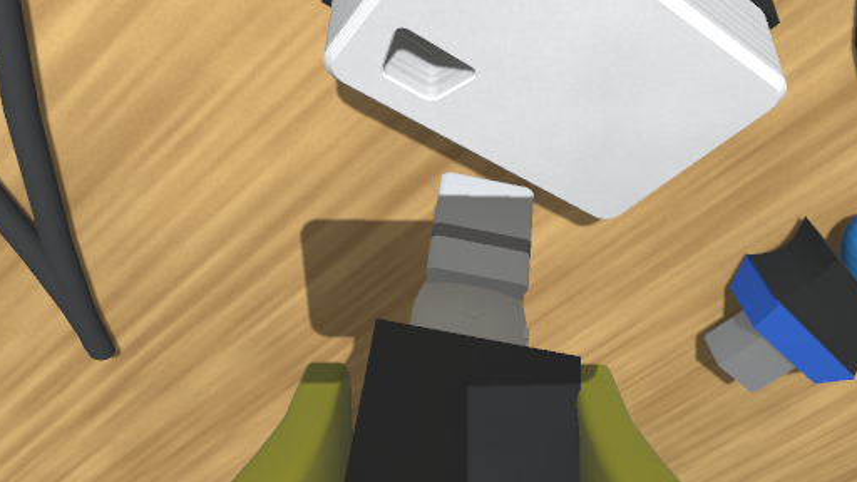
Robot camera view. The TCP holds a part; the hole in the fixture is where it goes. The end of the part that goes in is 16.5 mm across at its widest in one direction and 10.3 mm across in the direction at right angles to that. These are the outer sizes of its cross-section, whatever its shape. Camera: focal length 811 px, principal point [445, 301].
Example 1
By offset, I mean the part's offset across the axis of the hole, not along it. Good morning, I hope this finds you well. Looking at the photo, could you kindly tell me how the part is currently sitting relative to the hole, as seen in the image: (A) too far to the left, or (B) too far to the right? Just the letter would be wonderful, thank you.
B
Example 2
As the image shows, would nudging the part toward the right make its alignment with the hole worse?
Yes
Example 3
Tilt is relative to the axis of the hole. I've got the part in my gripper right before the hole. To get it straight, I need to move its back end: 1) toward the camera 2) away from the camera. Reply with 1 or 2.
2
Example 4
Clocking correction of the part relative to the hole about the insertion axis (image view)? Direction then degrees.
CW 26 deg
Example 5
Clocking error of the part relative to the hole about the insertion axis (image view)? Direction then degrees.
CCW 26 deg
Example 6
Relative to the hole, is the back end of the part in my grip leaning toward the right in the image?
No
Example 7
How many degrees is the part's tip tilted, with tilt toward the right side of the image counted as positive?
5°
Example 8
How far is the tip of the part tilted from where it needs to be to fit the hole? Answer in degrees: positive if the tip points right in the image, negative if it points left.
+5°
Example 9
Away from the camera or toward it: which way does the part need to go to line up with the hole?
toward
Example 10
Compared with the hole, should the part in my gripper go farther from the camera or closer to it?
It should go closer to the camera.
